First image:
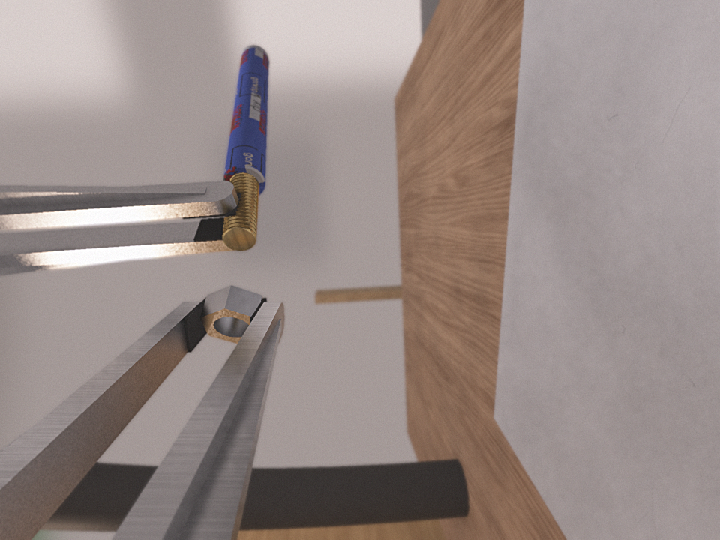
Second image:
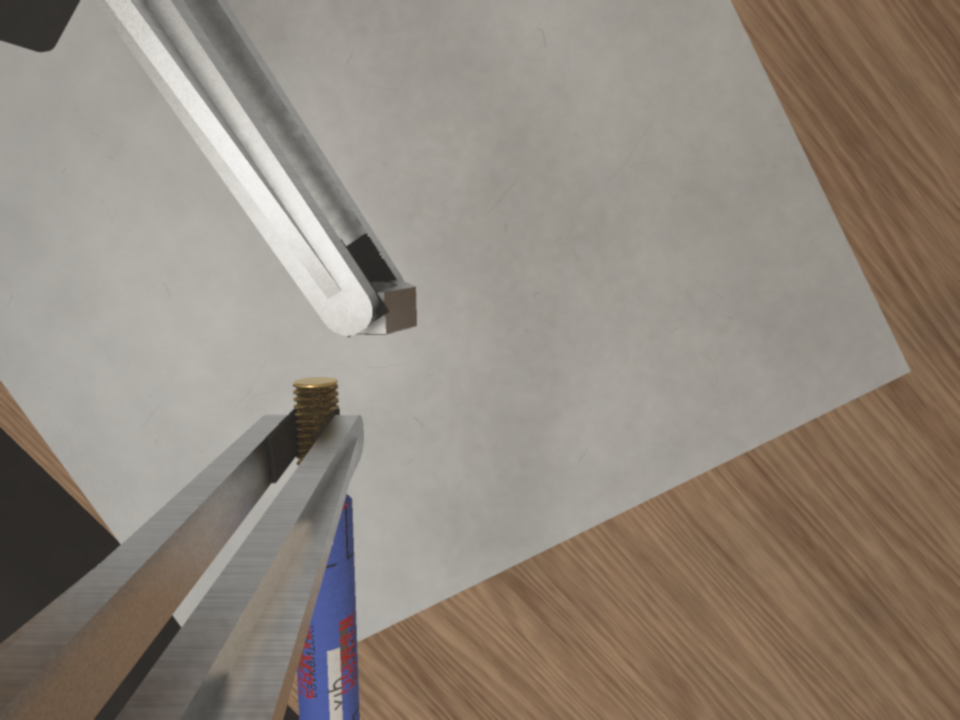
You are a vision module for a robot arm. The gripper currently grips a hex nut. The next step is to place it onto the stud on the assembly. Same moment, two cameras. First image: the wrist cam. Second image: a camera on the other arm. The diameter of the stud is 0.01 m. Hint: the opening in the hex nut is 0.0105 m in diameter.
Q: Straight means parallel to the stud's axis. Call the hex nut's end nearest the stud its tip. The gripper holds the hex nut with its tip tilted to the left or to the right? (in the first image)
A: The tip is tilted to the right.
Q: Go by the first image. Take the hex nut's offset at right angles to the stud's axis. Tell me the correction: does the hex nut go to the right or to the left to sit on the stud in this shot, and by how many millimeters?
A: To the left, 1.1 millimeters
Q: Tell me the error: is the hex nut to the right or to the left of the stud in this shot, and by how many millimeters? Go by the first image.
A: To the right, 1.1 millimeters
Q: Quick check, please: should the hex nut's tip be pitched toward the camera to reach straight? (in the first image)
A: No
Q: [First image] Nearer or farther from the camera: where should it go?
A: nearer
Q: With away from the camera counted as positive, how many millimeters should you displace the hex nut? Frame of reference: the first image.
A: -14.3 mm
